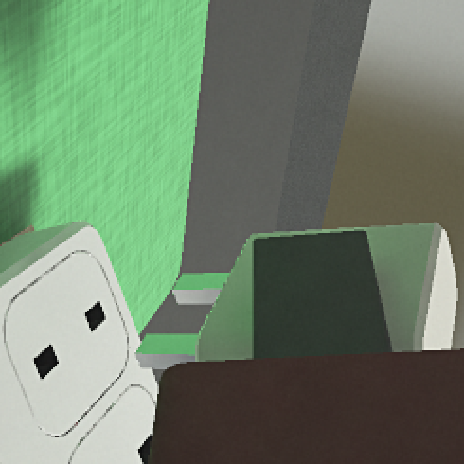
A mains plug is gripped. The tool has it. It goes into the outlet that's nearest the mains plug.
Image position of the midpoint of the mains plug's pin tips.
(160, 318)
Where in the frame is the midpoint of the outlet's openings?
(72, 337)
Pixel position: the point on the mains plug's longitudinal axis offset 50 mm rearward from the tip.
(386, 317)
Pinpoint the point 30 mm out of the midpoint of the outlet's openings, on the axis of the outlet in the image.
(180, 321)
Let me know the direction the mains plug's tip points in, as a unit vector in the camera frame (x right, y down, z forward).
[-0.86, 0.11, 0.49]
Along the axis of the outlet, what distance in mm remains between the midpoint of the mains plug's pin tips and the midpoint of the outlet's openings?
22 mm
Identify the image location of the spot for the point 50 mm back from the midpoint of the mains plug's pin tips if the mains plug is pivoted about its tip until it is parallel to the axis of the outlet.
(377, 285)
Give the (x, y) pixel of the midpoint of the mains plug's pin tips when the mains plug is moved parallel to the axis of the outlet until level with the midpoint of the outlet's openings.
(82, 330)
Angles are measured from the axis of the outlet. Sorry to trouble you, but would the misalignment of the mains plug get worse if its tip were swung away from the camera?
No
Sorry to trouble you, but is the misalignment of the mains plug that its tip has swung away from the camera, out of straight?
No
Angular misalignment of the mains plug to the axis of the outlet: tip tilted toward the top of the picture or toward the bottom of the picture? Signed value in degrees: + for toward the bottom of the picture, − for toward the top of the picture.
-7
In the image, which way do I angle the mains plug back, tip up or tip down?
Tip down
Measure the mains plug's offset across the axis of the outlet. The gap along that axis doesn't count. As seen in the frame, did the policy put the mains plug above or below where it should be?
Above
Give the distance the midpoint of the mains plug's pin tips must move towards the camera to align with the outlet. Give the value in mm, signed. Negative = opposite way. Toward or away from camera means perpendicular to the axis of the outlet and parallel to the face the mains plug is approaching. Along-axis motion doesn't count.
4
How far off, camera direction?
4 mm too far from the camera.
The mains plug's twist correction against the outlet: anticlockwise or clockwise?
The twist correction is clockwise.
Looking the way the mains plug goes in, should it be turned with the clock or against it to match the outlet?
With it
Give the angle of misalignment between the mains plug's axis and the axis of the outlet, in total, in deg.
8 deg
